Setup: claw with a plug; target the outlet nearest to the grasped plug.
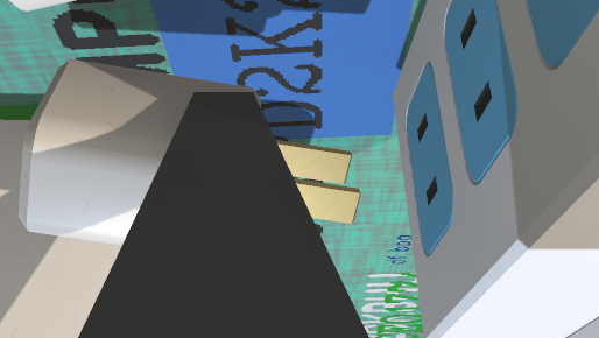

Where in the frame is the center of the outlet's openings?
(426, 158)

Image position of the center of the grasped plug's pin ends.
(352, 186)

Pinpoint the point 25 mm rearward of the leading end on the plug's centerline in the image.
(215, 165)

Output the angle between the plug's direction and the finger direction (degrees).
92

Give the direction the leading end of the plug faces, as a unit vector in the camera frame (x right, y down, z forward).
[0.99, 0.16, 0.04]

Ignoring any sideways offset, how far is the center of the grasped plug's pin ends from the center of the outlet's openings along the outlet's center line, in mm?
14.3 mm

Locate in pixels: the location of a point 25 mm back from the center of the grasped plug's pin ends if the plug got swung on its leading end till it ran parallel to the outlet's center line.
(213, 186)

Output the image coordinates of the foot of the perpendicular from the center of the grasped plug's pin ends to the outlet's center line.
(349, 158)

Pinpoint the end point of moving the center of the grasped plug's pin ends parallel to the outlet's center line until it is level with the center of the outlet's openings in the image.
(432, 186)

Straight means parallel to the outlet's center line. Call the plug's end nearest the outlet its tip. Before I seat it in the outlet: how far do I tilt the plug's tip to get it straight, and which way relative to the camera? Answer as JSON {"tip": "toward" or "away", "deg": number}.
{"tip": "toward", "deg": 3}

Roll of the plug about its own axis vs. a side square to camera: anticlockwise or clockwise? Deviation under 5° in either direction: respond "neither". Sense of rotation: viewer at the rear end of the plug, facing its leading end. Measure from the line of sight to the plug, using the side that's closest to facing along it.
Clockwise

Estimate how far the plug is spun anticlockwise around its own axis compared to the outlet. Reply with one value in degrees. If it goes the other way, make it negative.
35

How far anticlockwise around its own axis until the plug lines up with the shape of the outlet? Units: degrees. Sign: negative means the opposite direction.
-35

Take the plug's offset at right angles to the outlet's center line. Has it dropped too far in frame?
Yes

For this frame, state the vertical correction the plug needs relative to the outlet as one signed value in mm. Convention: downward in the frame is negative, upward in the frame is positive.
+5.0 mm

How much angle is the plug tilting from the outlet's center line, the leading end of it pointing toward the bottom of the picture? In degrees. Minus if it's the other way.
9

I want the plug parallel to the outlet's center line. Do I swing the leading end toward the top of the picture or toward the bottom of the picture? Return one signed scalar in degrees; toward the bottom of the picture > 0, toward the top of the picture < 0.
-9

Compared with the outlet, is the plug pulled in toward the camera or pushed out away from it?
Pulled in

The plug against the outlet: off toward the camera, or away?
toward the camera
